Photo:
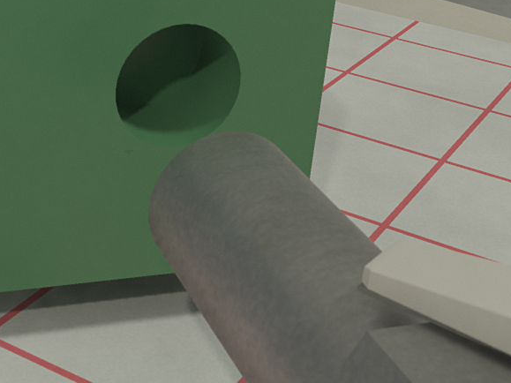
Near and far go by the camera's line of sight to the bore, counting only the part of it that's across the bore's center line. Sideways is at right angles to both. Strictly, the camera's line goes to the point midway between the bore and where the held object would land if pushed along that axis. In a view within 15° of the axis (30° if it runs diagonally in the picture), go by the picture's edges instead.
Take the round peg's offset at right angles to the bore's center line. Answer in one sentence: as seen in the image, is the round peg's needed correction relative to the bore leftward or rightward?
Its needed correction is rightward.
